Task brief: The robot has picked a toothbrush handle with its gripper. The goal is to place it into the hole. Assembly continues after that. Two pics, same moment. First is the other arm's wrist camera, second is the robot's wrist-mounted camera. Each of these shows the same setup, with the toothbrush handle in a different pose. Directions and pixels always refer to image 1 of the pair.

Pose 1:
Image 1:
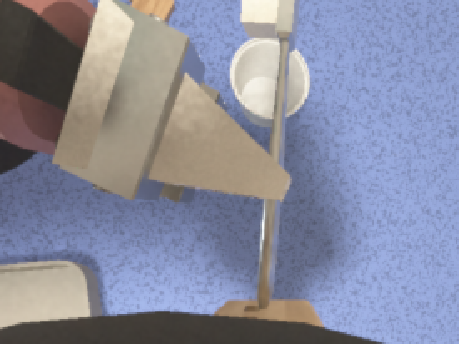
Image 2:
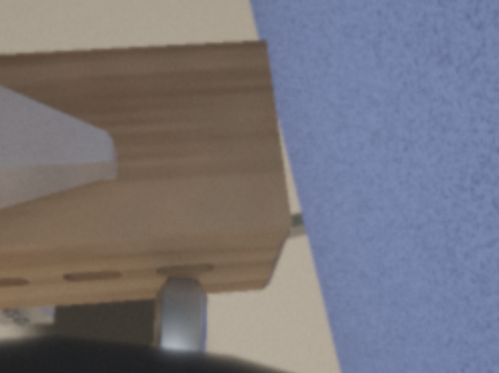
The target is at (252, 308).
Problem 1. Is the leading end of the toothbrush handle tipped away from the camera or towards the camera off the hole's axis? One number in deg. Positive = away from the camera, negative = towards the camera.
7
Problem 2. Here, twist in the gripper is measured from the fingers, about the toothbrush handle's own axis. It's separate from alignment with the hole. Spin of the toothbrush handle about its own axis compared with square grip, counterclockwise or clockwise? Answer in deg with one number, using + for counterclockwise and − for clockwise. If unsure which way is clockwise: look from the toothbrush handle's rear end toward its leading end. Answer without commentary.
-6
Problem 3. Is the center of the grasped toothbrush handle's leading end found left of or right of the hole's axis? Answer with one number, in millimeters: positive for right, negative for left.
3.5
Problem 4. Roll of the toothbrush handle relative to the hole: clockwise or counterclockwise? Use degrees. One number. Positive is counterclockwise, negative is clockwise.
-6
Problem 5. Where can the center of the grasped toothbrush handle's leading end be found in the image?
(264, 305)

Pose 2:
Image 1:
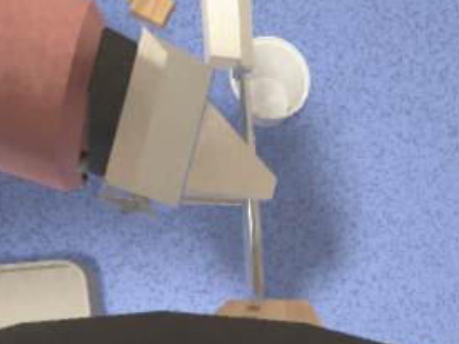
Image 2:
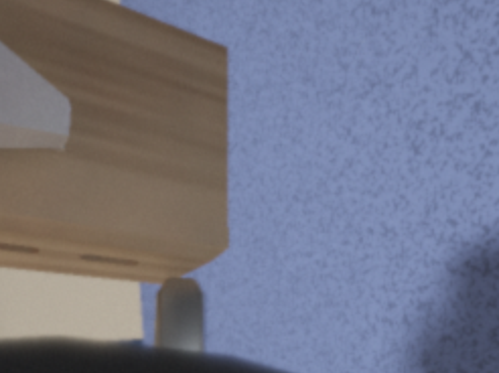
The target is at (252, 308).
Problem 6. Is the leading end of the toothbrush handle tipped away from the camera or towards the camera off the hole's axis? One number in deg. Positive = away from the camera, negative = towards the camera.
3
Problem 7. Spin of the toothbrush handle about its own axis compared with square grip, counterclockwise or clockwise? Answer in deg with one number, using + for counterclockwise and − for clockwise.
-6
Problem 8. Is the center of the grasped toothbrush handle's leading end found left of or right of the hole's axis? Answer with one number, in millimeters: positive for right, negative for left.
0.9
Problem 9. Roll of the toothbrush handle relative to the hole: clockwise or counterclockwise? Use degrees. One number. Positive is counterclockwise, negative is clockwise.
20
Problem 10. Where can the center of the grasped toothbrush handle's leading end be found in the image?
(255, 294)

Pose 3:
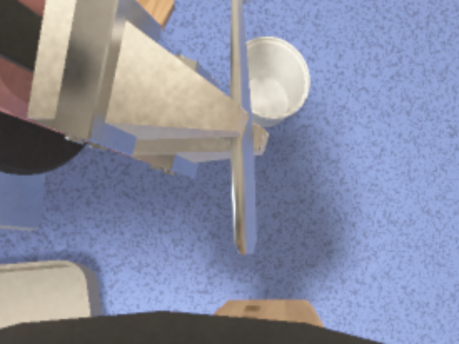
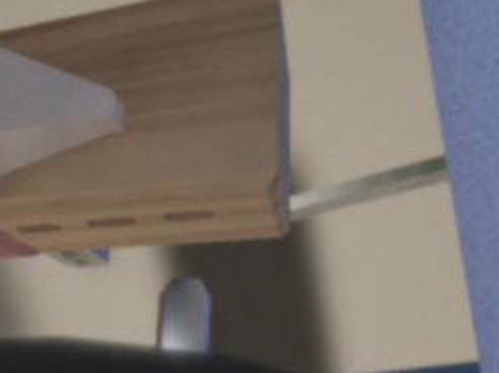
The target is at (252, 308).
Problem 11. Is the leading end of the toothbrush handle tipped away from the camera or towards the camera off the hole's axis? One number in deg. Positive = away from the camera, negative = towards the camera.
1
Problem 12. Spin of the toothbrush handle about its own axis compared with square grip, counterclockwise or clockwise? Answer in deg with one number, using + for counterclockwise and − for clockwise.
0
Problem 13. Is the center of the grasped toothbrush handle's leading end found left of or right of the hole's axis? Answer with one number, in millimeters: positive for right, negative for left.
-1.8
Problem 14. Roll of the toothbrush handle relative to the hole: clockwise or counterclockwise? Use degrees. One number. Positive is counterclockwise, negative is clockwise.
-15
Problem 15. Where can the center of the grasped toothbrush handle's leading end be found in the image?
(246, 253)

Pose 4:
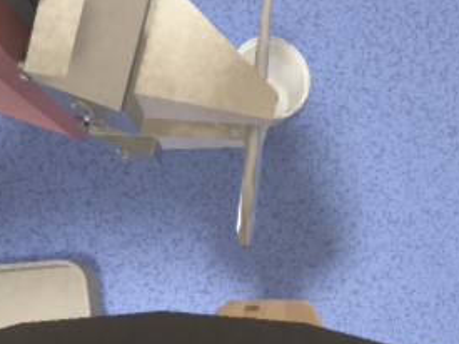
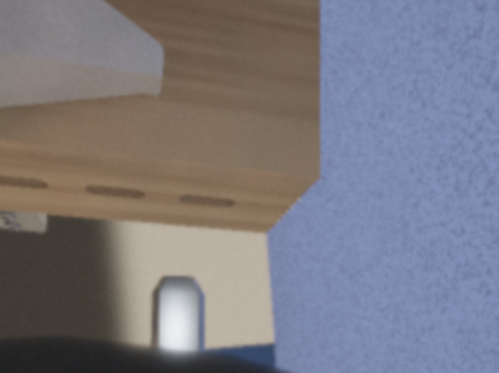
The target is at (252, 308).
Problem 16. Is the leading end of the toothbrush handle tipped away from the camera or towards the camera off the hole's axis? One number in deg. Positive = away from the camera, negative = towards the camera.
-1
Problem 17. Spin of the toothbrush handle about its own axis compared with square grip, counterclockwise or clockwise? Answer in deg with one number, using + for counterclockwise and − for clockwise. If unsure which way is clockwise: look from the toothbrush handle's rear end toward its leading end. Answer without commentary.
-11
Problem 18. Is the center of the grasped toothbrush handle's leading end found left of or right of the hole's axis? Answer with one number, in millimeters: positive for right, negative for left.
-2.3
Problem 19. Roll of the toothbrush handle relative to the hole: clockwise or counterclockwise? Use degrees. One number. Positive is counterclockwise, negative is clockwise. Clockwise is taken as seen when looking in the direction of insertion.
-1
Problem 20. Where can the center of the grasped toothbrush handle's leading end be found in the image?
(244, 245)

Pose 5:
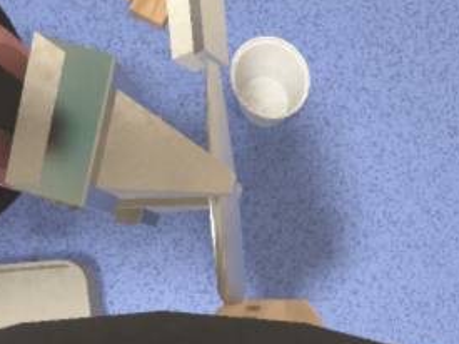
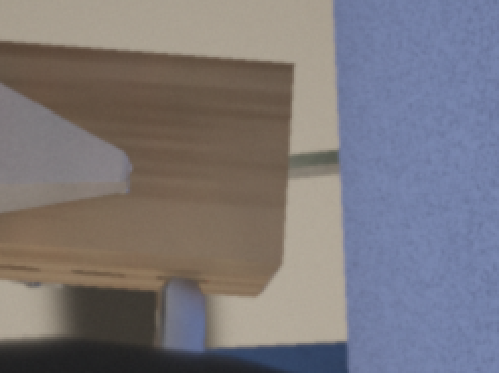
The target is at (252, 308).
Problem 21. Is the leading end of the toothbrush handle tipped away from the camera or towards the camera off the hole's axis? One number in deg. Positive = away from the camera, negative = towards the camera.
-3
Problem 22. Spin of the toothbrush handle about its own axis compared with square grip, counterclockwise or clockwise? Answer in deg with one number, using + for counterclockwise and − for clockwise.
-30
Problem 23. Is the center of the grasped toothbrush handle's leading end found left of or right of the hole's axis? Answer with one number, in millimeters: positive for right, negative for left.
-5.8
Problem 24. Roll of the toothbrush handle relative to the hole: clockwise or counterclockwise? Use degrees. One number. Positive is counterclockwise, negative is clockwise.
-30
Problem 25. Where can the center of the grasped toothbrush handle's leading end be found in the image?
(233, 304)

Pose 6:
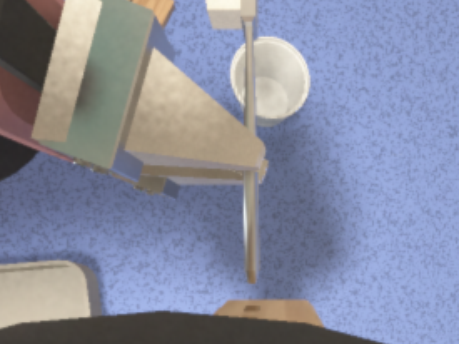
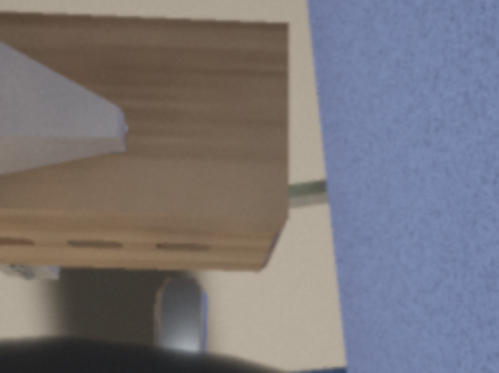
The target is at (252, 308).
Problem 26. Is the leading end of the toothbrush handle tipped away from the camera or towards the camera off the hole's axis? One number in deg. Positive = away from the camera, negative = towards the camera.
0
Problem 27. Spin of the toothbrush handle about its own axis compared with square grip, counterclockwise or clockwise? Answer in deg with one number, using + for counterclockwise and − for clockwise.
0
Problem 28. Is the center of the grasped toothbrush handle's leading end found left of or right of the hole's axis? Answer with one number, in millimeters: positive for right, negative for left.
0.0
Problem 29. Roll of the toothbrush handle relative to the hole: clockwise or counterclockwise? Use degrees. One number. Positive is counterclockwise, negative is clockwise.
0
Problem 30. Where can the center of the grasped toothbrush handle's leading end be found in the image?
(252, 282)
